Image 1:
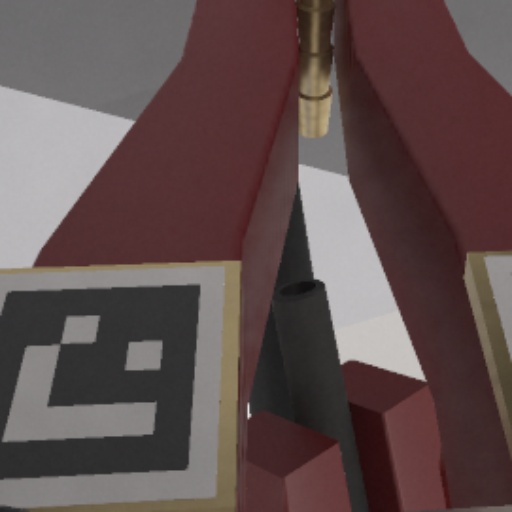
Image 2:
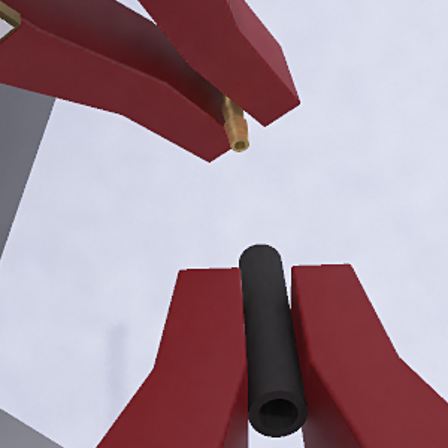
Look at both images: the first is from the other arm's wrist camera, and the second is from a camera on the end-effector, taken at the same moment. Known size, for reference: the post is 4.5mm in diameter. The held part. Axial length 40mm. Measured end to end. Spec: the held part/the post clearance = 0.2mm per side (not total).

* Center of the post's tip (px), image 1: [312, 129]
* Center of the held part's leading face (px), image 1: [297, 288]
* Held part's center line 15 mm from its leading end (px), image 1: [319, 400]
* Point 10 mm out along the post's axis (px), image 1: [311, 196]
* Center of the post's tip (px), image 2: [240, 145]
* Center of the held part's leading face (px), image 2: [260, 262]
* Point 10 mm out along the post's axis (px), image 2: [248, 184]
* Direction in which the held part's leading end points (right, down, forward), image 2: [-0.10, -0.47, 0.88]
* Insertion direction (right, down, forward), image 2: [-0.19, -0.81, 0.56]
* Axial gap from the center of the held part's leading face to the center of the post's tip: 25.9 mm
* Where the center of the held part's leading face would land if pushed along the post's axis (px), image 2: [238, 152]
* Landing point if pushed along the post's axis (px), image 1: [300, 123]
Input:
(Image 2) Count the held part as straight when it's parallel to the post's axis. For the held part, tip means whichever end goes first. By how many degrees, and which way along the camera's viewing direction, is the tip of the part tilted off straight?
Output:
27.0° away from the camera
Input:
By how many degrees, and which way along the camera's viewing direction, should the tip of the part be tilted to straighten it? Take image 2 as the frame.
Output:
27.0° toward the camera
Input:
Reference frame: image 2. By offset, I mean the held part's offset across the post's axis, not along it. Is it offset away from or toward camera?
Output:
Away
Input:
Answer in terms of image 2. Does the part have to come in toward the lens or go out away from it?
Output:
in
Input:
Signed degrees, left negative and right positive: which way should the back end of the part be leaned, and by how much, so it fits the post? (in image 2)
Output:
+2.1°
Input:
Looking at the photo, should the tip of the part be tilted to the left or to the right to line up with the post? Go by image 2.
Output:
To the left.
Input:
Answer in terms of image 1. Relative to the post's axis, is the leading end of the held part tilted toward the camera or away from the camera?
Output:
Away
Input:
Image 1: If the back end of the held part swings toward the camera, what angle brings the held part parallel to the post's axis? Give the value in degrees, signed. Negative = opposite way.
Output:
-24.4
